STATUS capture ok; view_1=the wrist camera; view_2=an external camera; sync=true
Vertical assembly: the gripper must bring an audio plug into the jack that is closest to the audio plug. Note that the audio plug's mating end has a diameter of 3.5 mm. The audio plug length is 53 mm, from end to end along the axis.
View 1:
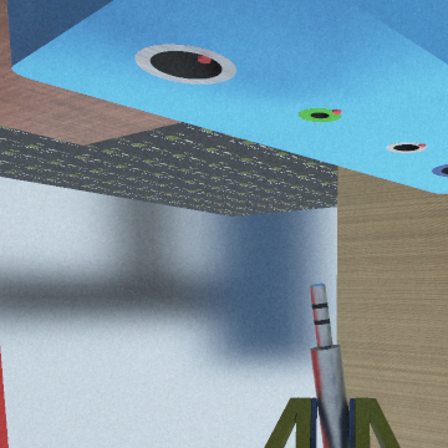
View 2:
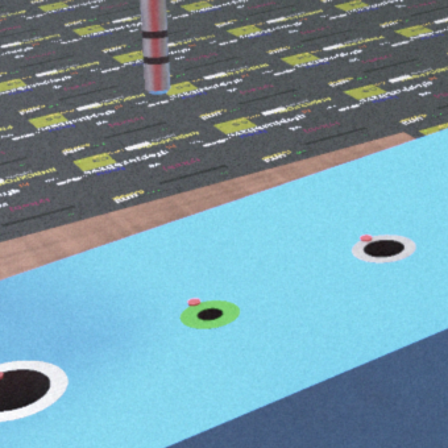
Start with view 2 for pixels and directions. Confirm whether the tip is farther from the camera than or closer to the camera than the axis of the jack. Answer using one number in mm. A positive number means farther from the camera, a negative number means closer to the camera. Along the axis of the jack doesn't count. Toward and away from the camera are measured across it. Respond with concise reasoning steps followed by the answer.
View 2: tip at (158, 92), jack at (210, 314)
View 1: tip at (317, 283), jack at (319, 115)
Let g be the gap along the axis, d the offset away from view 2's camera, and s the offset to the right in view 2
s ≈ -3.1 mm
In view 2 it looks 31.6 mm out along the axis: 0.89 g + 0.46 d = 31.6
In view 1 it looks -0.4 mm across the axis (right is positive): 0.96 d + 0.29 s = -0.4
Solving: g = 35.2 mm, d = 0.5 mm
Answer: 0.5
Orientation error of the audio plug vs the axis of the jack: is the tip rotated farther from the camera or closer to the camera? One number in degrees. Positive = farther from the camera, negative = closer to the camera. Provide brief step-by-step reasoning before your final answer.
If it were straight, the audio plug would be seen about 72° from end-on
It's seen about 78° from end-on
Its tail end leans 78 - 72 = 6° farther from the camera, so its tip points closer to the camera
Answer: -6
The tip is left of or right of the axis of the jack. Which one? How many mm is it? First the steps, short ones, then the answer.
Tip at (158, 92), jack at (210, 314)
Gap along the axis ≈ 35.4 mm
Pushed straight in, it lands at (189, 316)
Its miss has a component of 20.3 px left
Scale that way ≈ 6.63 px/mm
Offset = 20.3 / 6.63 = 3.1 mm
Answer: 3.1 mm left
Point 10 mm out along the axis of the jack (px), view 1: (319, 164)
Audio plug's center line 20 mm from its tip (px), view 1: (328, 373)
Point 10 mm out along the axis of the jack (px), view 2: (202, 255)
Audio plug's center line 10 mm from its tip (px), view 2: (154, 19)
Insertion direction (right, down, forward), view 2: [0.10, 0.88, 0.46]
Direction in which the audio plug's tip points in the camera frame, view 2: [0.02, 0.93, 0.35]
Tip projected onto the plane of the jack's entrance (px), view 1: (317, 110)
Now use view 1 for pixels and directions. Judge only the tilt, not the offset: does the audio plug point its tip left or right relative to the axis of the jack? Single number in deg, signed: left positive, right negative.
8
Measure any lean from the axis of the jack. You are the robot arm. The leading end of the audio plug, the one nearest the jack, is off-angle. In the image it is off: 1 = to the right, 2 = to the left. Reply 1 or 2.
2
